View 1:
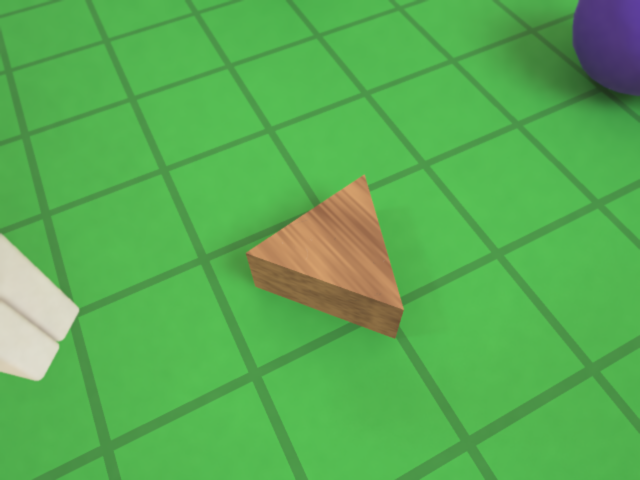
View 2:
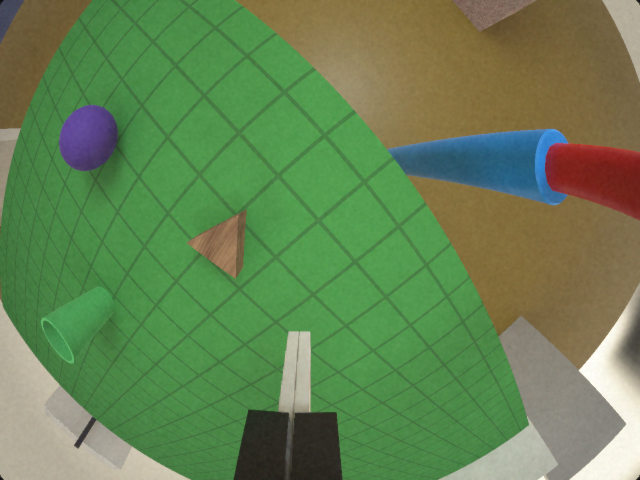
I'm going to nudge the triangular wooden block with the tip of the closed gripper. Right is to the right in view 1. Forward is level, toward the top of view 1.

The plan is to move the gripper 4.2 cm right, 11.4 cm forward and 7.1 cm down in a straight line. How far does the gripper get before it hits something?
All the way
